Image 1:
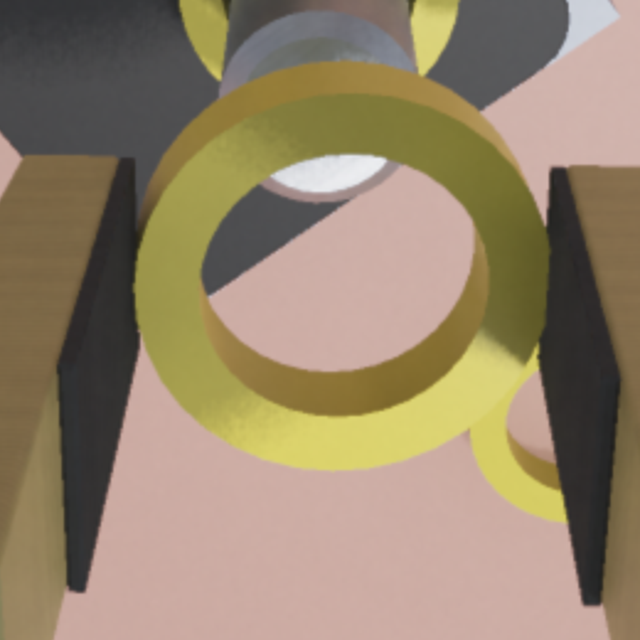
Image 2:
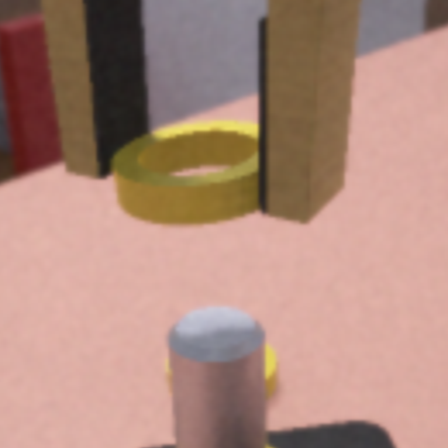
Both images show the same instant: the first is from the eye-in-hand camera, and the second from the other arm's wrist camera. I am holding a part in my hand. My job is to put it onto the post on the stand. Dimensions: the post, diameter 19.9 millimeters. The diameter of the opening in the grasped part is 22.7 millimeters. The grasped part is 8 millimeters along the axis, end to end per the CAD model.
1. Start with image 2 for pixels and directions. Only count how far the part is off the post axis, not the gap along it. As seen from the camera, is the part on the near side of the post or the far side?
far
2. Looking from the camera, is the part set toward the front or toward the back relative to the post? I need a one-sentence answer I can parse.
It is set toward the back.
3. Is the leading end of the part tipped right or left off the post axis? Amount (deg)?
right, 3.7°
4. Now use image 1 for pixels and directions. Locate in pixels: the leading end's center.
[335, 248]
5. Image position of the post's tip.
[320, 115]
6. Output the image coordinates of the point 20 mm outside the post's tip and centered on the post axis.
[321, 198]
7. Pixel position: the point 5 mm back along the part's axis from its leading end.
[341, 275]
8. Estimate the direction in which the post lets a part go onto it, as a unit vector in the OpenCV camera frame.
[0.02, -0.40, 0.92]
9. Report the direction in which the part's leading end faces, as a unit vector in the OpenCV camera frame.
[-0.05, -0.40, 0.92]
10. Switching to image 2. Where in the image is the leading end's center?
[203, 189]
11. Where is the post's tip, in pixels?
[215, 326]
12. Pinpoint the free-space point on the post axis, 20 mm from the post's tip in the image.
[211, 239]
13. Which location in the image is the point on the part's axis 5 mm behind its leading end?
[200, 165]
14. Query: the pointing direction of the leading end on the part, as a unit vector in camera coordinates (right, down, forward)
[0.12, 0.88, 0.47]
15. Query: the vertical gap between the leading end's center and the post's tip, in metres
0.0302 m
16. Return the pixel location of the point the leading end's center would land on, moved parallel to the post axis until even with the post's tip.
[210, 325]
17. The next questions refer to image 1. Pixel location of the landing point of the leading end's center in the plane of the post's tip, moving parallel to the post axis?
[332, 116]
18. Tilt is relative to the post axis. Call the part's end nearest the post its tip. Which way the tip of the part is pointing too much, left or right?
It points too much to the left.
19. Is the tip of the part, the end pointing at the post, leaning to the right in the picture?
No
